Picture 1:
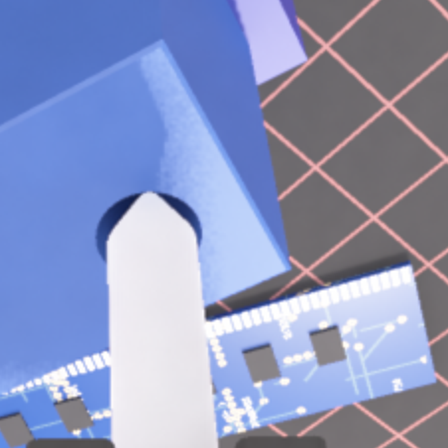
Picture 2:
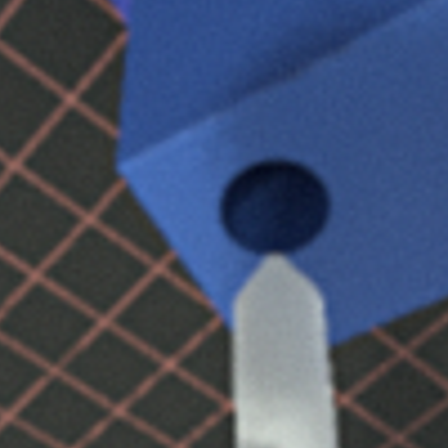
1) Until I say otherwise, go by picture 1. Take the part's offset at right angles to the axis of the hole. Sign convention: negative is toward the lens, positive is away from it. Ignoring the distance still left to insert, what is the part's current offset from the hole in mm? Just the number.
-6.0
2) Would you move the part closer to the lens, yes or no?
No
